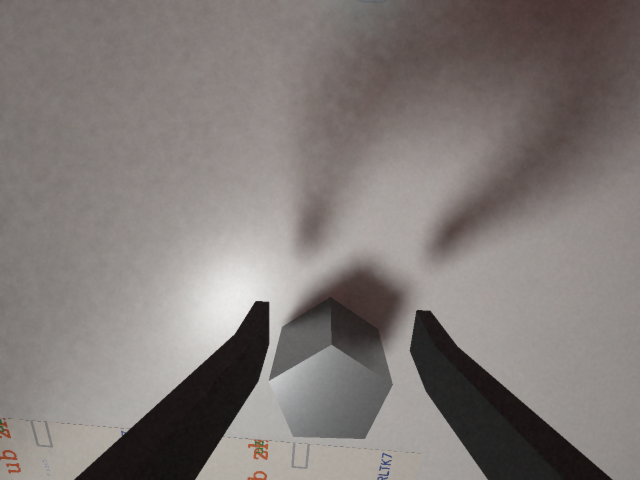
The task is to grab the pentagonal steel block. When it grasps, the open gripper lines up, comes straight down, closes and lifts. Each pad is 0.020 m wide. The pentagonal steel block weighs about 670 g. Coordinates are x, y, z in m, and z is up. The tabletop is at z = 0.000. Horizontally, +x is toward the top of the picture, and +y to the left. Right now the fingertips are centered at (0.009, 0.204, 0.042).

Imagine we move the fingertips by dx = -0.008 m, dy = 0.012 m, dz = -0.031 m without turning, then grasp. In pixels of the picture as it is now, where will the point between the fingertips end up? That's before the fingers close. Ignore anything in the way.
(315, 306)

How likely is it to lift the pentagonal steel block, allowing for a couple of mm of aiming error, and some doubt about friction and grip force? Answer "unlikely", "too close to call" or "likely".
unlikely
